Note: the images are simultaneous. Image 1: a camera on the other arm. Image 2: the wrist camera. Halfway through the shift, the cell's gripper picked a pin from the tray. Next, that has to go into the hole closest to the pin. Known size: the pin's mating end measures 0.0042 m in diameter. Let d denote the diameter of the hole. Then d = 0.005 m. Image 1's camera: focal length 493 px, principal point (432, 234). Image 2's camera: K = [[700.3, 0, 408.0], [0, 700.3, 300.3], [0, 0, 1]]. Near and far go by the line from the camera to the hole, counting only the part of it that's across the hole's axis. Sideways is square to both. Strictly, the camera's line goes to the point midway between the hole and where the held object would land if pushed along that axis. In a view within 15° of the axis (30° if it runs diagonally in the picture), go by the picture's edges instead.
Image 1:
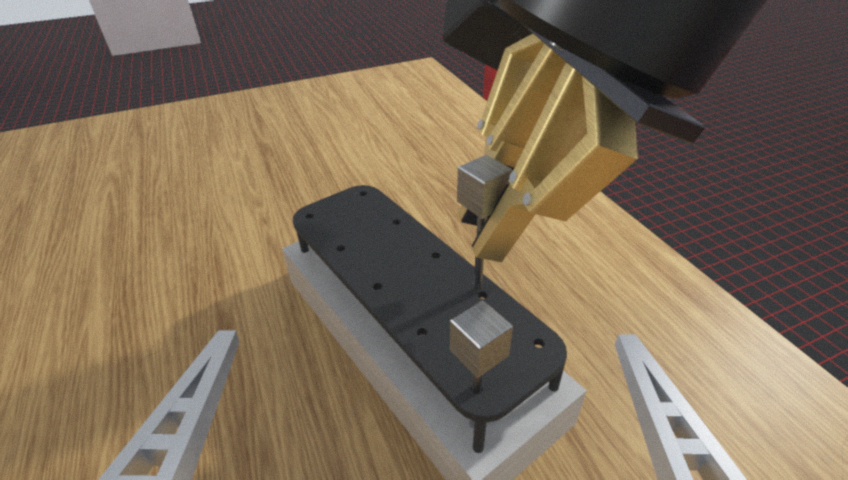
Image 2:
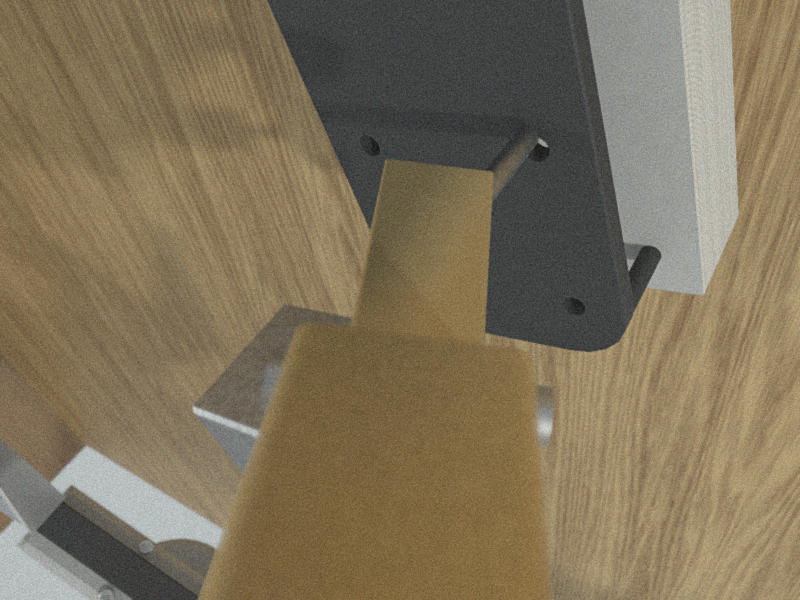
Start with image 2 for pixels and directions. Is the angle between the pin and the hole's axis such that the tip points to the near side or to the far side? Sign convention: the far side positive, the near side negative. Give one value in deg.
0
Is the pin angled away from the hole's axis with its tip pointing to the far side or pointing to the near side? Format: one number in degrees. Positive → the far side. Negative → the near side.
0
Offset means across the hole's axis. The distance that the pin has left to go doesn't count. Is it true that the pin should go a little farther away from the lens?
Yes
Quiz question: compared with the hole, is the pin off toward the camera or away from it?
Toward it
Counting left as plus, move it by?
-2.6 mm
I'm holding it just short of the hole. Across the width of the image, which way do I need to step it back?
To the right.
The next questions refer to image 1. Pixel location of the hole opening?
(482, 295)
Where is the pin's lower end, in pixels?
(477, 288)
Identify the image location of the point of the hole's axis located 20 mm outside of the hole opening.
(484, 265)
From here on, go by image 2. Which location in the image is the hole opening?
(535, 149)
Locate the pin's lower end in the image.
(528, 134)
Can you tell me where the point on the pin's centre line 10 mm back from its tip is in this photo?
(501, 168)
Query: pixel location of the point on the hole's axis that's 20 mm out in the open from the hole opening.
(482, 220)
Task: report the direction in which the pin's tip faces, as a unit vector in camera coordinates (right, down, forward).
[0.52, -0.67, 0.53]
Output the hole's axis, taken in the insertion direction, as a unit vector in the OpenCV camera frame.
[0.52, -0.67, 0.53]
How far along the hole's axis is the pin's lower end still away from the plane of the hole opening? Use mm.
1.5 mm
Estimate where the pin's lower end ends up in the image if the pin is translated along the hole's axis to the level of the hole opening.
(531, 129)
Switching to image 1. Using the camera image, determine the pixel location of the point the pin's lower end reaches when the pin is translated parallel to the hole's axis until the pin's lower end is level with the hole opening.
(477, 290)
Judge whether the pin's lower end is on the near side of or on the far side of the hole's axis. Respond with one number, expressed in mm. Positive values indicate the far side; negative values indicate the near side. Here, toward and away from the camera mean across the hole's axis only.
+2.9
